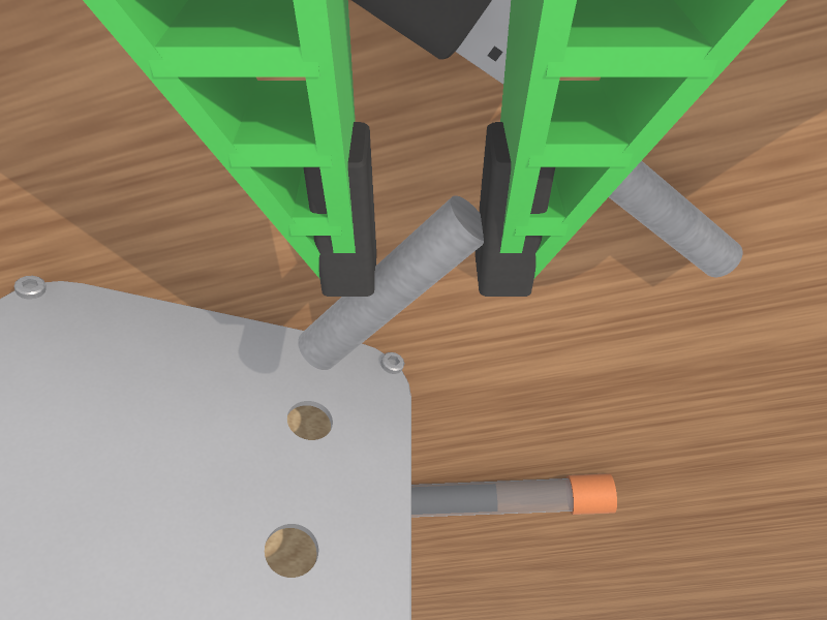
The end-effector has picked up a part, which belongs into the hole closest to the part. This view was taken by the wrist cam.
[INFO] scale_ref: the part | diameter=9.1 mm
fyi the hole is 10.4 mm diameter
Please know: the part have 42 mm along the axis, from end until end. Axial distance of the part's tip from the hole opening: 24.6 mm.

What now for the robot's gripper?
Tilt the part's tail end 23° left and 4° to the near side, pivoting on its tip. Shift the part 3.4 mm right and 0.8 mm to the far side. Then guide it straight in.
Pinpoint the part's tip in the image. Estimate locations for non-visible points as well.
(317, 349)
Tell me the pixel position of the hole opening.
(310, 420)
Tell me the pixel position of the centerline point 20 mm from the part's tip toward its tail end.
(382, 294)
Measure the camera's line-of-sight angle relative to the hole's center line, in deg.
35
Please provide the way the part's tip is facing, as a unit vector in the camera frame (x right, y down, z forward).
[-0.66, 0.53, 0.52]
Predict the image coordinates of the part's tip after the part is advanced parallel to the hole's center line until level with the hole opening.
(294, 418)
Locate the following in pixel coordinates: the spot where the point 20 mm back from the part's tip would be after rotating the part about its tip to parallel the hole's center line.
(341, 278)
